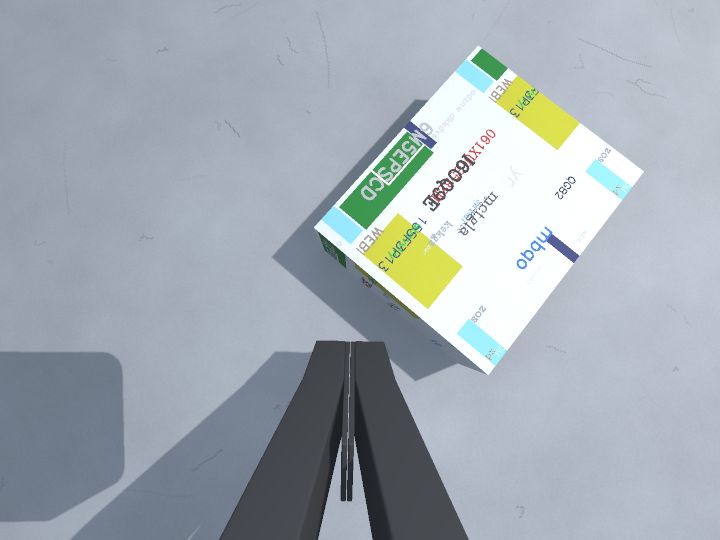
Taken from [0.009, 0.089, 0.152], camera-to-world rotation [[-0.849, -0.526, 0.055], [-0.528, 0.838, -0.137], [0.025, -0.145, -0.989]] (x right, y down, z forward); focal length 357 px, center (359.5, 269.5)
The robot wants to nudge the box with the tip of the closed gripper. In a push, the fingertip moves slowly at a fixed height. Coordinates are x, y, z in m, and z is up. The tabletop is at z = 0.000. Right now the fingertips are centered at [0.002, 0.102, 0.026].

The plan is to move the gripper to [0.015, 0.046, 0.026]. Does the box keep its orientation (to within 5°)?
No

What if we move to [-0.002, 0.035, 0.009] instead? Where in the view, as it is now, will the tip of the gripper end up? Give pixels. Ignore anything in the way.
[442, 226]

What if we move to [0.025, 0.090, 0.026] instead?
[312, 300]

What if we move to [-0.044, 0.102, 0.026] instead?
[465, 439]
